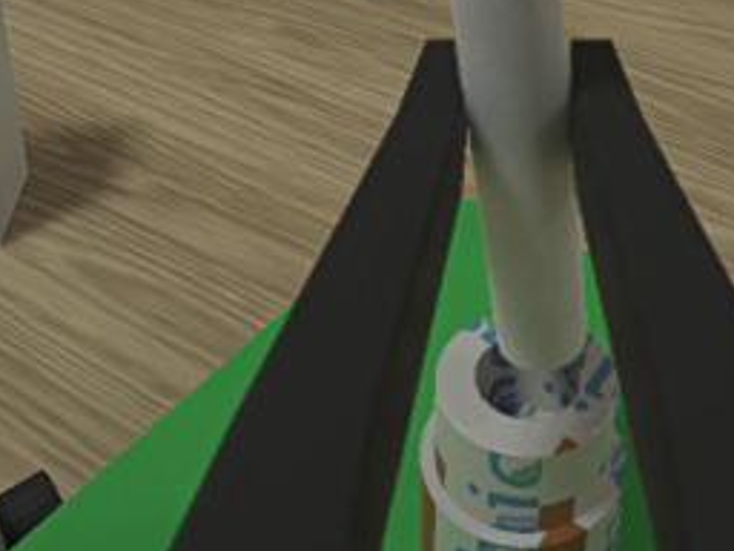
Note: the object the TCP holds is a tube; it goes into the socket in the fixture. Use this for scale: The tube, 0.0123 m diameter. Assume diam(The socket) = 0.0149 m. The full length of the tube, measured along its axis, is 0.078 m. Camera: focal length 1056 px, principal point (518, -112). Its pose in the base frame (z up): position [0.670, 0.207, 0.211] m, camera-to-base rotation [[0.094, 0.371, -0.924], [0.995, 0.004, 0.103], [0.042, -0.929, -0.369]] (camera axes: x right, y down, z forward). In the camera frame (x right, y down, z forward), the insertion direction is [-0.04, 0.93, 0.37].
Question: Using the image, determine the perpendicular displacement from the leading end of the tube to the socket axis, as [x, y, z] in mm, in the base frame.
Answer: [-1.8, -1.4, 0.0]

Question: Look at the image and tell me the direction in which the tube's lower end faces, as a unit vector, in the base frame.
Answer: [-0.13, 0.13, -0.98]

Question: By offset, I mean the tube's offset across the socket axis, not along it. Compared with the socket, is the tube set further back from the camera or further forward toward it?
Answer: Further forward

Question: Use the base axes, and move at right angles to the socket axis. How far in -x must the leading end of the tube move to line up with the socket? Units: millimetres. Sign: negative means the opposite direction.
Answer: 2

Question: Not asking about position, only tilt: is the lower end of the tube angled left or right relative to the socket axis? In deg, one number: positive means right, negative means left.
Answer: 6

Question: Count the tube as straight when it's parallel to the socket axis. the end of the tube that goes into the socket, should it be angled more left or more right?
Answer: left

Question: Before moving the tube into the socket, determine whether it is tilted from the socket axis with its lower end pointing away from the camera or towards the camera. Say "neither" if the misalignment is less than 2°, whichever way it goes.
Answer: Away

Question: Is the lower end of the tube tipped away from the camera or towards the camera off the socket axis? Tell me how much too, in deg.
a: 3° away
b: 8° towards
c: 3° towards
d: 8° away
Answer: d

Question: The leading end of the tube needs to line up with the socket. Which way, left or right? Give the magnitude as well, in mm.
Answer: 2 mm left

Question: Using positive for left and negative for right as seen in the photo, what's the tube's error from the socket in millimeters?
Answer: -2 mm

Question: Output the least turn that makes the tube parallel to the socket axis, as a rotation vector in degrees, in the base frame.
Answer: [-8, -7, 0]
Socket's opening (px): (527, 375)
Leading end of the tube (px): (541, 331)
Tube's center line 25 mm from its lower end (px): (527, 199)
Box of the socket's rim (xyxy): [474, 335, 579, 420]
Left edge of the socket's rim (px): (474, 371)
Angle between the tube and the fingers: 80°
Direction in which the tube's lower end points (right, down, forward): [0.08, 0.87, 0.49]
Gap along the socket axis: 10 mm
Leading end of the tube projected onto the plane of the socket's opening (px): (538, 385)
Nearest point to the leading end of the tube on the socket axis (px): (530, 322)
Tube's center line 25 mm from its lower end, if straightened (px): (551, 180)
